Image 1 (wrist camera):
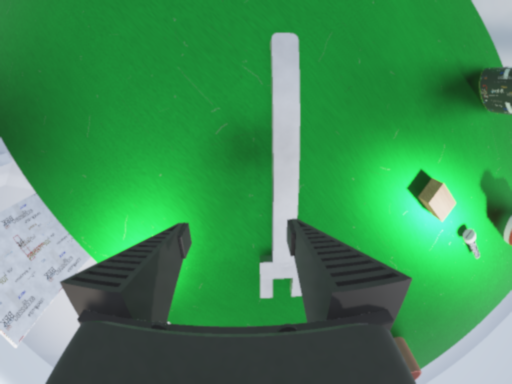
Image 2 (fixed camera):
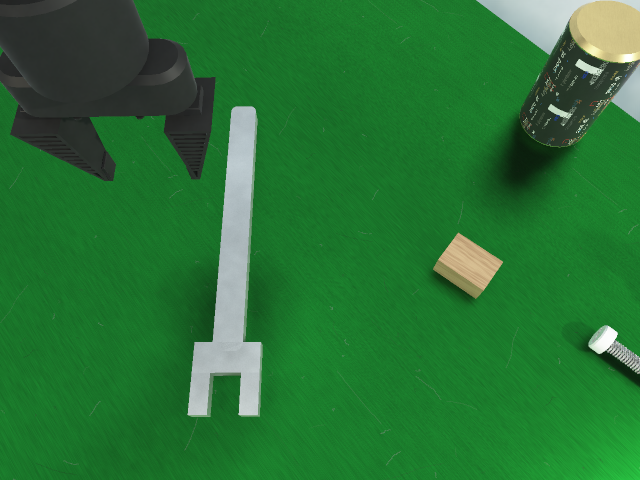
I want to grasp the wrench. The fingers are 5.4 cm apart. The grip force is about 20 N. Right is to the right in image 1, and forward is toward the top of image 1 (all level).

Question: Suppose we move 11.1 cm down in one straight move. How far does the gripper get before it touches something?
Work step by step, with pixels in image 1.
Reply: Path of the gripper's tip: (237, 232) to (243, 177)
Height above the table: 11.7 cm to 0.6 cm
After 10.3 cm, a finger hits the wrench at (273, 185).
Answer: About 10.3 cm
